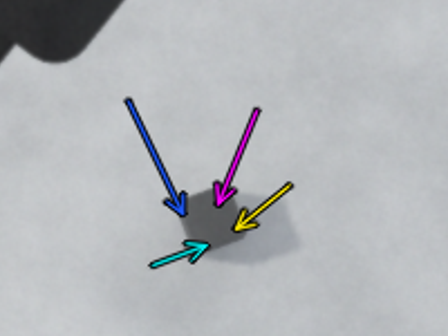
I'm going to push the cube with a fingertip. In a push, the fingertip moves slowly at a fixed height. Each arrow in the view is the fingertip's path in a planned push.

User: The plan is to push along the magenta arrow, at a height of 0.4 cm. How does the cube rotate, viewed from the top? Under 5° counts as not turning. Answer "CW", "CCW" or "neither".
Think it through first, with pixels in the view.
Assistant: The push goes from (257, 110) to (218, 203).
In the view, it goes mostly down.
The center of mass is at (210, 220).
The push's line passes through the center of mass.
Pushing down, through the center of mass, slides it with almost no turn.
Answer: neither
